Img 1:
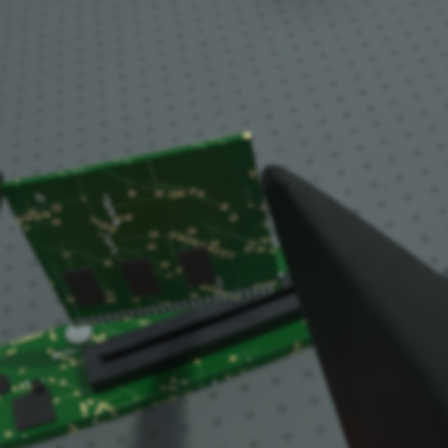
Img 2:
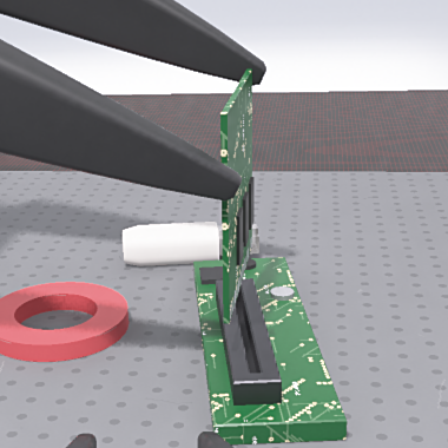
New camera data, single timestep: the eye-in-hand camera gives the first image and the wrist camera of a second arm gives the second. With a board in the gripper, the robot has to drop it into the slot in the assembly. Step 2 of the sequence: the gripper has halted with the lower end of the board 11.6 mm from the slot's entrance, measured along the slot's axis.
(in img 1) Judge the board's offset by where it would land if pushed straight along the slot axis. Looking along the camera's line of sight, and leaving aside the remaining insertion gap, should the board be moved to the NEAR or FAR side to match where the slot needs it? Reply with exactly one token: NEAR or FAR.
FAR
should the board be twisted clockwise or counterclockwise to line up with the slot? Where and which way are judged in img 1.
counterclockwise
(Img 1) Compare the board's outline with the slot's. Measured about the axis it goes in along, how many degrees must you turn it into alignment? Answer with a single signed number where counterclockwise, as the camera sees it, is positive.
+12 degrees
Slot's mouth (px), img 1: (199, 324)
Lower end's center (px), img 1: (176, 308)
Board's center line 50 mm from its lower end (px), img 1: (127, 176)
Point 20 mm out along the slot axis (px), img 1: (184, 281)
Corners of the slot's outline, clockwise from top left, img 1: (99, 355), (294, 283), (298, 290), (102, 363)
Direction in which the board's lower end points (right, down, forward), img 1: [0.25, 0.78, 0.58]
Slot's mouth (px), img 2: (244, 324)
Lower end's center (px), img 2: (239, 281)
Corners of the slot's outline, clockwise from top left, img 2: (231, 284), (240, 284), (261, 371), (250, 372)
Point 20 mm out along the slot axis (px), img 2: (244, 259)
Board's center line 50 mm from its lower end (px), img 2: (238, 107)
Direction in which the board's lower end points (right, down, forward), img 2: [0.05, 0.90, 0.43]
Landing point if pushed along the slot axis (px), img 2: (239, 317)
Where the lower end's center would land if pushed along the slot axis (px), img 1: (186, 333)
